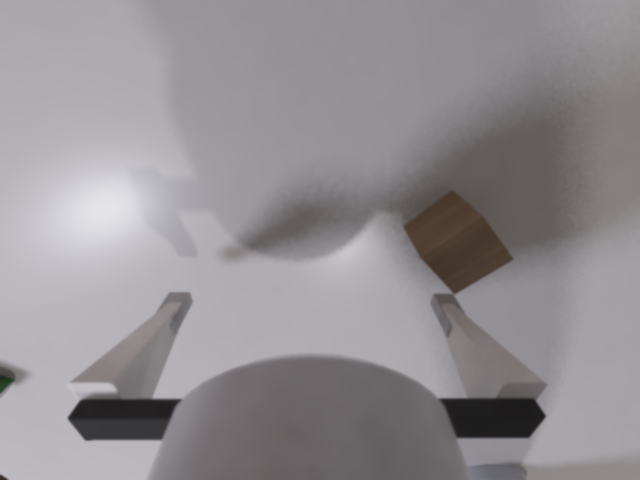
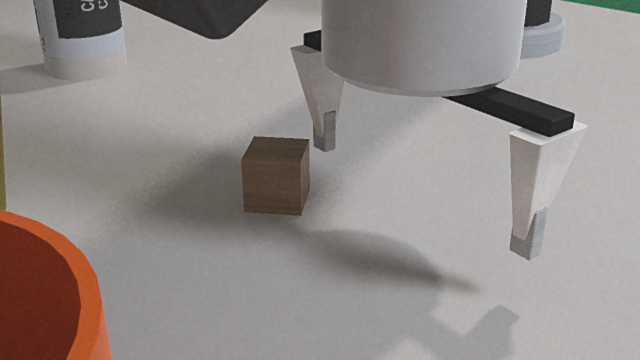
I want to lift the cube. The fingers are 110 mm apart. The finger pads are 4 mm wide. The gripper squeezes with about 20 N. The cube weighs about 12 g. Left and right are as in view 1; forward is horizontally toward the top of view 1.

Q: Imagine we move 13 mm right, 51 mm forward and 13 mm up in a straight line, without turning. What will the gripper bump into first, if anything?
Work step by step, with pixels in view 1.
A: Path of the gripper's tip: [312, 297] to [350, 207]
Height above the table: 21 mm to 33 mm
After 4 mm, a finger hits the cube at [454, 294].
Answer: The cube
